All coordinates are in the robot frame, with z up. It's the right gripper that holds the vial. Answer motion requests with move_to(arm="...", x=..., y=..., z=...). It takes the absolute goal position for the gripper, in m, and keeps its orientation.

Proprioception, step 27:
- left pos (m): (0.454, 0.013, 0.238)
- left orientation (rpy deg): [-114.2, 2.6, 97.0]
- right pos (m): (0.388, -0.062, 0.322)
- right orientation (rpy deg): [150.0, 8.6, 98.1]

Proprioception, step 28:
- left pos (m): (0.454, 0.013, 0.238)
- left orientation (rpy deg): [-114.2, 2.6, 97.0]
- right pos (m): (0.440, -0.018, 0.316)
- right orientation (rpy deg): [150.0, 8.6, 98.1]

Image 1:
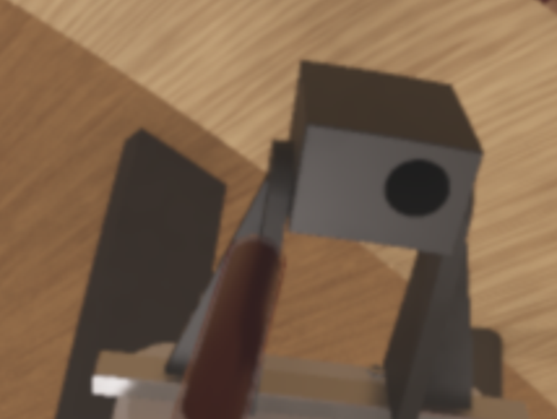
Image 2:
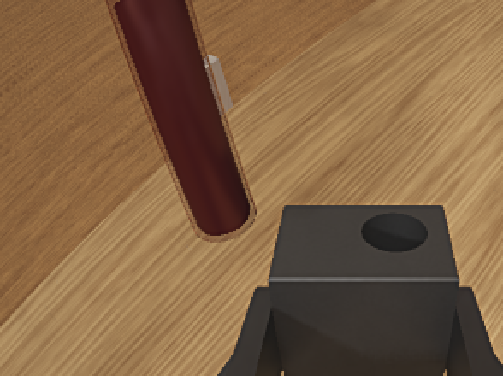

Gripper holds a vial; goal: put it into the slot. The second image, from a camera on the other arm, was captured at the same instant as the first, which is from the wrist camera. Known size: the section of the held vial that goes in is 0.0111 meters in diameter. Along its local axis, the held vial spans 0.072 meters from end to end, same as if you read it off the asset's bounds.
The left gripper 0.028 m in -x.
move_to(arm="left", x=0.426, y=0.013, z=0.238)
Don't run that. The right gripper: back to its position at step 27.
move_to(arm="right", x=0.388, y=-0.062, z=0.322)
